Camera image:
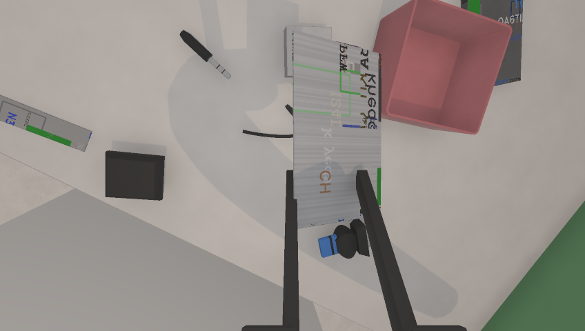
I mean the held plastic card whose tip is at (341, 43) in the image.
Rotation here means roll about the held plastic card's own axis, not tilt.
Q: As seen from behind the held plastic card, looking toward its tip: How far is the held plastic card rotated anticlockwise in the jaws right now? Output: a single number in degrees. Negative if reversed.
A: -30
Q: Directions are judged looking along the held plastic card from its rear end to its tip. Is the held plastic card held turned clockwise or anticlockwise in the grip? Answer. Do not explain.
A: Clockwise
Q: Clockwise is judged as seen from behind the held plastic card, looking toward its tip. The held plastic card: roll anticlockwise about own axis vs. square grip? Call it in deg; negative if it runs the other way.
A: -30
